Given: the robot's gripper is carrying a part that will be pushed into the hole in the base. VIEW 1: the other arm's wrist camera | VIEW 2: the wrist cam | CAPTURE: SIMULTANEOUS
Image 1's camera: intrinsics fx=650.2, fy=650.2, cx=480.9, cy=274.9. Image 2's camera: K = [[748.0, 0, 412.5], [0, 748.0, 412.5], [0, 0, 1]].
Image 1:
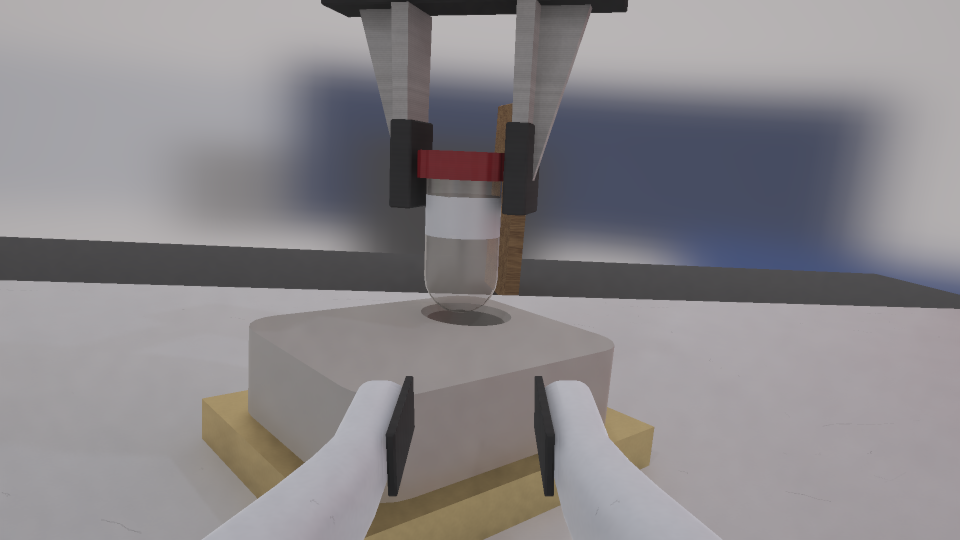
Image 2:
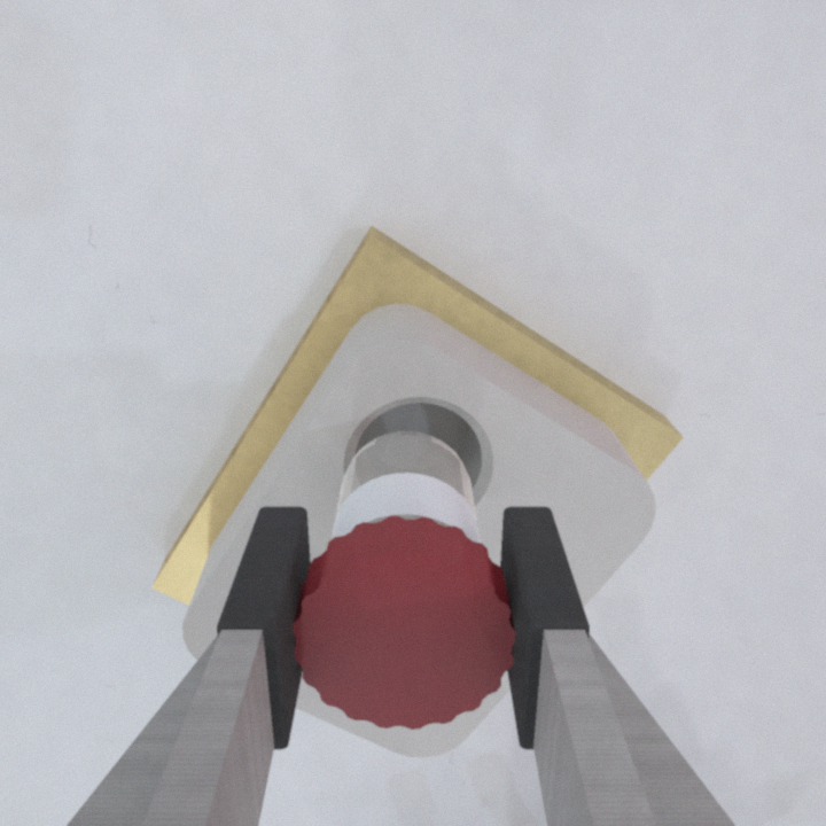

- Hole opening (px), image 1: (466, 313)
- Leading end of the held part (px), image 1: (459, 311)
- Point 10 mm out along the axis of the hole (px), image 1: (468, 283)
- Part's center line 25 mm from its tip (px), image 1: (462, 234)
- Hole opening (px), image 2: (418, 466)
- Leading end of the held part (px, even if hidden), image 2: (407, 466)
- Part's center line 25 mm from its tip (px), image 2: (405, 537)
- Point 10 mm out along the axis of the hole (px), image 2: (421, 491)
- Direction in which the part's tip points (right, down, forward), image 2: [0.00, -0.40, 0.92]
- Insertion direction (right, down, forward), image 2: [-0.04, -0.40, 0.92]
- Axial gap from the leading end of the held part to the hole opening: 0.5 mm
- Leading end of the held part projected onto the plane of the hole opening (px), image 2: (406, 465)
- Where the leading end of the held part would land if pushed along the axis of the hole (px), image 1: (459, 312)
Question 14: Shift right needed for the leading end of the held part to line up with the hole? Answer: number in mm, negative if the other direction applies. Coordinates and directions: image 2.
2.3
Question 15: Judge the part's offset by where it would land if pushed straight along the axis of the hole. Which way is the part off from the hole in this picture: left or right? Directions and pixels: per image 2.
left
